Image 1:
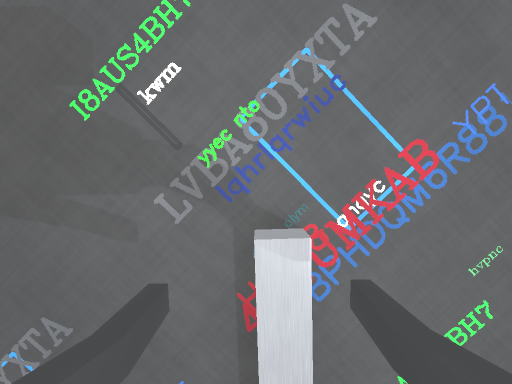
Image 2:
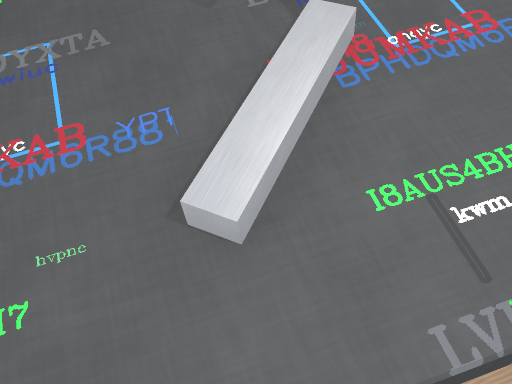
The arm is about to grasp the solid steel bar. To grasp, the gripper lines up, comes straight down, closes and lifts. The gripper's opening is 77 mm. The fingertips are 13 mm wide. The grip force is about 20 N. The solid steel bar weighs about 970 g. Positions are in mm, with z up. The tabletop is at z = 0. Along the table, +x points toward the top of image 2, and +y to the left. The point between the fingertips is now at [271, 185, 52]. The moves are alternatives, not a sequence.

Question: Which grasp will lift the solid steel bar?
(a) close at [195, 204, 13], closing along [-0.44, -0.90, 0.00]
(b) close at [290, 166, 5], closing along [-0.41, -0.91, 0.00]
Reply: (a)

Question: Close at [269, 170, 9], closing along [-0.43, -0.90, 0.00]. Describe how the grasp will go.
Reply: It swings in the fingers, since they grip too far from its center of mass.

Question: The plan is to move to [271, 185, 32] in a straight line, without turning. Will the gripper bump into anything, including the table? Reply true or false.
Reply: false

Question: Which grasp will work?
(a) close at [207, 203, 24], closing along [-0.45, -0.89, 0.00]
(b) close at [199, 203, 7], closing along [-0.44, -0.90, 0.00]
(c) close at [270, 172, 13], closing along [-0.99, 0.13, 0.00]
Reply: (b)

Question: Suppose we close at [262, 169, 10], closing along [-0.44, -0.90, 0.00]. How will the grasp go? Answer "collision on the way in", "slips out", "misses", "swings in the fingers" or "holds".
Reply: swings in the fingers

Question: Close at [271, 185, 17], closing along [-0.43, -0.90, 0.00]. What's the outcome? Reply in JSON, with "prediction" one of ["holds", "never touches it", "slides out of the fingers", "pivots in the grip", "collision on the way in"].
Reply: {"prediction": "pivots in the grip"}
